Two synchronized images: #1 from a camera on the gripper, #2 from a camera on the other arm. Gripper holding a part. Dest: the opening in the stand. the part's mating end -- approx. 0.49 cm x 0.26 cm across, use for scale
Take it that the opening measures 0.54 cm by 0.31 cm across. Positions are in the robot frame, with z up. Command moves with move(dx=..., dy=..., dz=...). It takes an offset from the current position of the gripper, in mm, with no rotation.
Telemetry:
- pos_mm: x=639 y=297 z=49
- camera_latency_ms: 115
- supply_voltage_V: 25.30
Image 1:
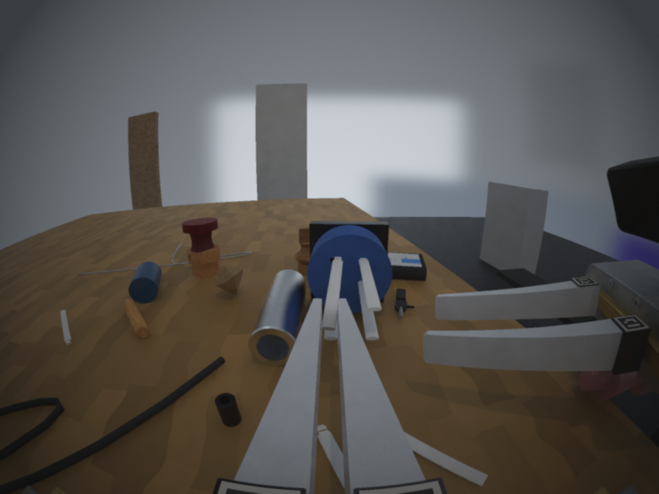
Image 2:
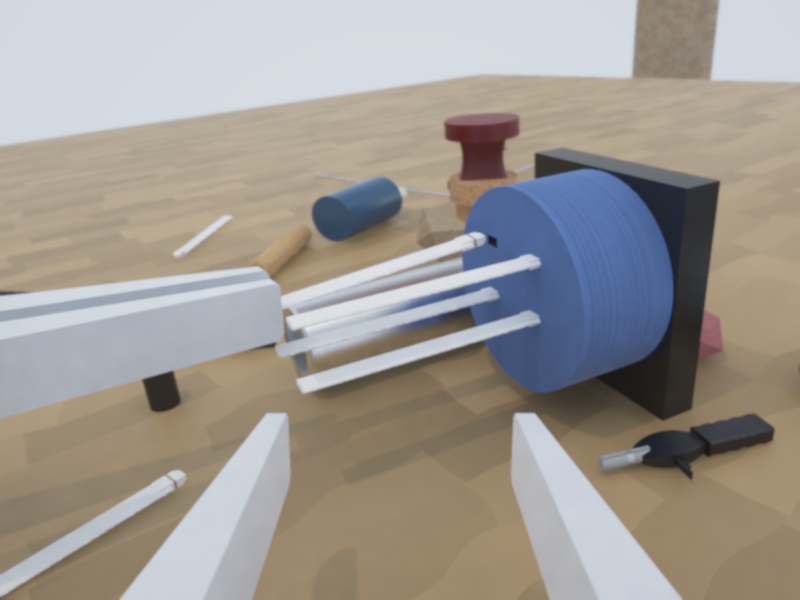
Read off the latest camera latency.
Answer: 115 ms
